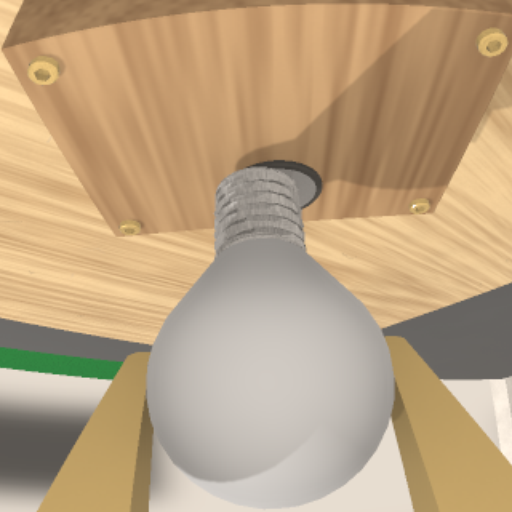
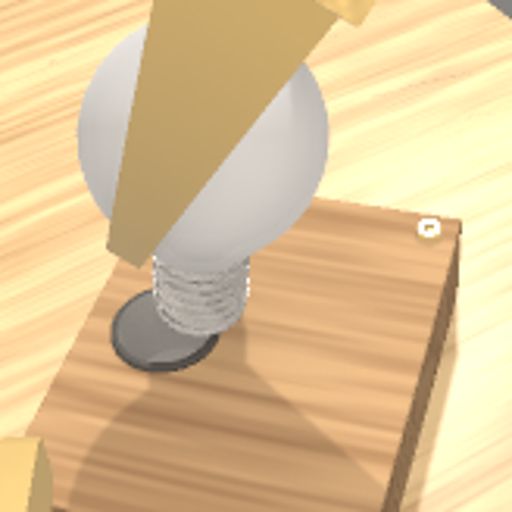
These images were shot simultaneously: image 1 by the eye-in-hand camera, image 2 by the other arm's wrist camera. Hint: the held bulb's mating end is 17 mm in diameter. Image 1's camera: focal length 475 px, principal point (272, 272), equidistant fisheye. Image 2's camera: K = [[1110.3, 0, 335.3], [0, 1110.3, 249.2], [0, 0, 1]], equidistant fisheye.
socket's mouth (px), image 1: (275, 193)
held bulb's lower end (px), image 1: (256, 193)
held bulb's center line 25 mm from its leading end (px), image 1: (264, 305)
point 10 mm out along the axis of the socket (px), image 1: (278, 234)
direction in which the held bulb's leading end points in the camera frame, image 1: [-0.07, -0.85, 0.52]
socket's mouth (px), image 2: (165, 325)
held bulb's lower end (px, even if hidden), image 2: (200, 301)
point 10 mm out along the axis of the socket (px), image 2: (156, 287)
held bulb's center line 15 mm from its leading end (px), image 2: (201, 244)
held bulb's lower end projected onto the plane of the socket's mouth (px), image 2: (202, 315)
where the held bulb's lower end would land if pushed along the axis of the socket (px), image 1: (255, 178)
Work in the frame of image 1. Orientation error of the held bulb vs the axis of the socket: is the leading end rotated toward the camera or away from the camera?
away
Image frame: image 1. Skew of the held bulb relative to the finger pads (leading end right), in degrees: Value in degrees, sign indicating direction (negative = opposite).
0
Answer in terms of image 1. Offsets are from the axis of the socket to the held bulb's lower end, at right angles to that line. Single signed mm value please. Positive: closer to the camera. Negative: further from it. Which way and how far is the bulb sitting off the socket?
6.0
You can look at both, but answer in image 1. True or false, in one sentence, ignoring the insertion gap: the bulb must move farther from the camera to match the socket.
True, it must move farther from the camera.
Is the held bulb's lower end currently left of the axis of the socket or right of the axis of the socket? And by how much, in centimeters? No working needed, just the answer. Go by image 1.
0.38 cm left
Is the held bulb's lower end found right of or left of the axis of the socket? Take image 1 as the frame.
left
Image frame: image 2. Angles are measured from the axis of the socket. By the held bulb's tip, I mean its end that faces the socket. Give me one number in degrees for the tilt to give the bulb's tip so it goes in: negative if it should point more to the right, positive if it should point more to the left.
-7°
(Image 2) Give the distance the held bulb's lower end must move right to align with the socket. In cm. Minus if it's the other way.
-0.71
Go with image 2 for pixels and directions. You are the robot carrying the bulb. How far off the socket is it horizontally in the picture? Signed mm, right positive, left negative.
+7.1 mm
